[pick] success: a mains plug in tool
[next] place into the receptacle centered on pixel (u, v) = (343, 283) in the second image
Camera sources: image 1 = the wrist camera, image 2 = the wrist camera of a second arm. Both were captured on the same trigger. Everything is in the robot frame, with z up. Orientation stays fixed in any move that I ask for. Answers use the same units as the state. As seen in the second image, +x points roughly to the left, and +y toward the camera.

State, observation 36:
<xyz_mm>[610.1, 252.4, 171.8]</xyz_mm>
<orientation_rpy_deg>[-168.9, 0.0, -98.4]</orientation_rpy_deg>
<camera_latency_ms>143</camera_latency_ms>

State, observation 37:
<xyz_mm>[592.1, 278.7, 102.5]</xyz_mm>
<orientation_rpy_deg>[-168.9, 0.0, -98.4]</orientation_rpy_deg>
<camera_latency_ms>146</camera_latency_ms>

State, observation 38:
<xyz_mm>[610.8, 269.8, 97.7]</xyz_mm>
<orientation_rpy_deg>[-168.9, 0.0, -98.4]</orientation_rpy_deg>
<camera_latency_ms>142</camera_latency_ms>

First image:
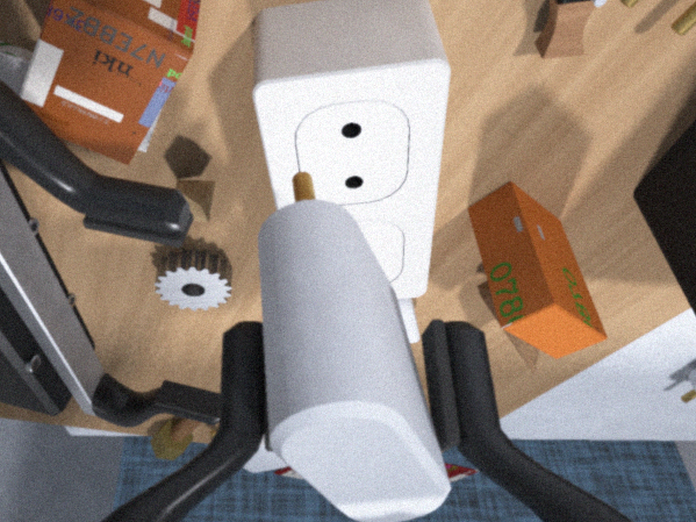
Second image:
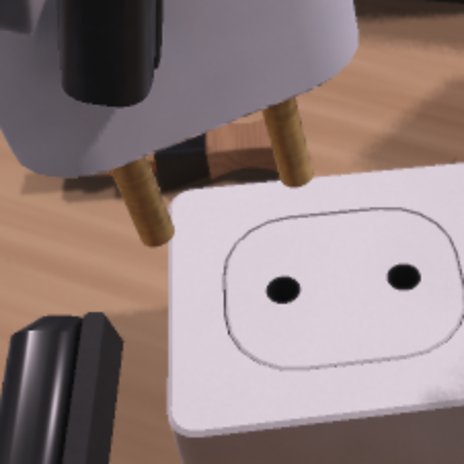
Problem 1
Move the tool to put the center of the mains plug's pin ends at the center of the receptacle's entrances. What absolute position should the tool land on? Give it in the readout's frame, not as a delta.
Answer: [596.0, 260.6, 67.0]

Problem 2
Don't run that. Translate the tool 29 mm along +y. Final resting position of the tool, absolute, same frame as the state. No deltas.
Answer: [610.8, 298.8, 97.7]
